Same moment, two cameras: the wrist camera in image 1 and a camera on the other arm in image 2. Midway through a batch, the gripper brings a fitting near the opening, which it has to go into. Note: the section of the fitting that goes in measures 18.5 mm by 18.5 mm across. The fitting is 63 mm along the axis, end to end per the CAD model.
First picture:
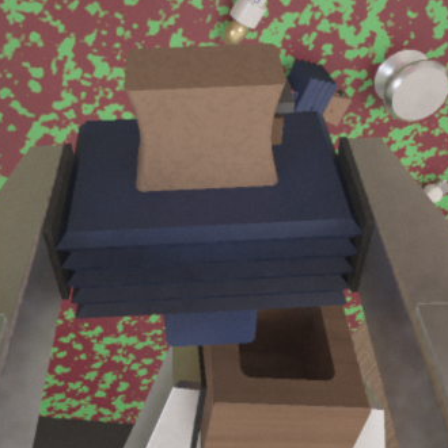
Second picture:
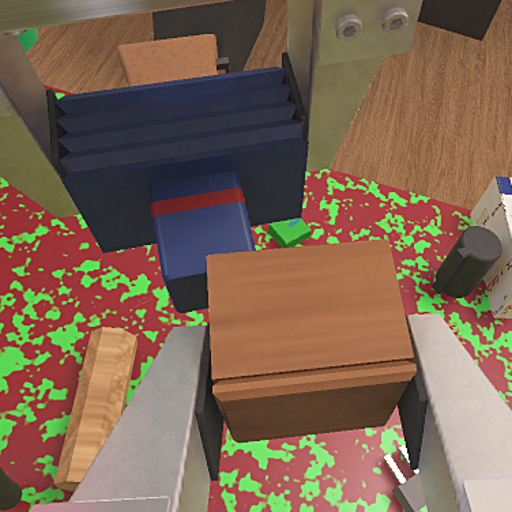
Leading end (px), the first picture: (208, 307)
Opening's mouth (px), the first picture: (282, 336)
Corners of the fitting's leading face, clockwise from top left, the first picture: (168, 275), (244, 272), (253, 342), (168, 347)
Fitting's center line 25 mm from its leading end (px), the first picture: (207, 232)
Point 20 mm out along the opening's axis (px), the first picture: (301, 275)
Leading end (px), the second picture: (215, 290)
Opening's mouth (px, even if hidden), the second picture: (298, 287)
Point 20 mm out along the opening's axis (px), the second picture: (287, 204)
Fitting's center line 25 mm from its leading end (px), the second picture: (195, 188)
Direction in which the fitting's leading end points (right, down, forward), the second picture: [0.24, 0.90, -0.37]
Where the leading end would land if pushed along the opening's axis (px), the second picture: (216, 304)
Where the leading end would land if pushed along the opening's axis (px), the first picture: (207, 316)

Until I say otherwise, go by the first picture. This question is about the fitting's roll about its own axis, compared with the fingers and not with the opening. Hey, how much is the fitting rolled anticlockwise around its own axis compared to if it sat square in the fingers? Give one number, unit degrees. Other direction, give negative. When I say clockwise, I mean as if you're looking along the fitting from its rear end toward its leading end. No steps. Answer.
2

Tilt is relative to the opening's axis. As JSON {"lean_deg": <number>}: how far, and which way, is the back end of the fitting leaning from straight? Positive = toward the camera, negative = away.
{"lean_deg": 6}

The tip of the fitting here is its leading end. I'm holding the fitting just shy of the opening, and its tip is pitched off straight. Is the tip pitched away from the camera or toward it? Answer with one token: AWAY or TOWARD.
AWAY

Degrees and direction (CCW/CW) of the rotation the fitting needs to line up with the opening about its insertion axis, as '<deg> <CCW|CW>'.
2 CW

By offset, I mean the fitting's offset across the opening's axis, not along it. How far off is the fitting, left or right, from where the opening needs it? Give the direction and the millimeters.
17 mm left

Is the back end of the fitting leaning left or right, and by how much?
Left, 6°

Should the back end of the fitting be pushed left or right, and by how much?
Right, 6°

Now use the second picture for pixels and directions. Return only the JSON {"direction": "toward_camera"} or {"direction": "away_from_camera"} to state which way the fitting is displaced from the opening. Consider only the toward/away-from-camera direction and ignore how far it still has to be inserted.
{"direction": "away_from_camera"}

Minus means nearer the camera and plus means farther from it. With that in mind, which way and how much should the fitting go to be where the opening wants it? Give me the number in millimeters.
-4 mm
